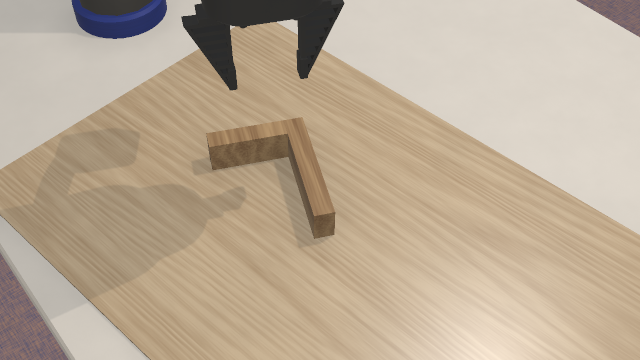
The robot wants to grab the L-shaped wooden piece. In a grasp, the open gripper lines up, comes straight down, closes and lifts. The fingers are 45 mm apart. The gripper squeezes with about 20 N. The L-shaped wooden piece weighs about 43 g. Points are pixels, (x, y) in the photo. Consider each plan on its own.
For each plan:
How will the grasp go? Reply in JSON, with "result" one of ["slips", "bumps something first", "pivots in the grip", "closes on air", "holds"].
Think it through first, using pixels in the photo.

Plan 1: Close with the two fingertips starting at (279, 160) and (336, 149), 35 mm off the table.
Way in: clear.
Between the pads: nothing. They close 8 mm short of it.
Answer: {"result": "closes on air"}

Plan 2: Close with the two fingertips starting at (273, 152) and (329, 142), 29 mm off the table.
Way in: clear.
Between the pads: nothing. They close 2 mm short of it.
Answer: {"result": "closes on air"}

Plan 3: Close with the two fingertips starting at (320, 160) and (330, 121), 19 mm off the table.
Way in: a finger hits the L-shaped wooden piece at (316, 158).
Answer: {"result": "bumps something first"}

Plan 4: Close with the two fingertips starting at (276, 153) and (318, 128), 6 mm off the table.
Way in: a finger hits the L-shaped wooden piece at (275, 136).
Answer: {"result": "bumps something first"}
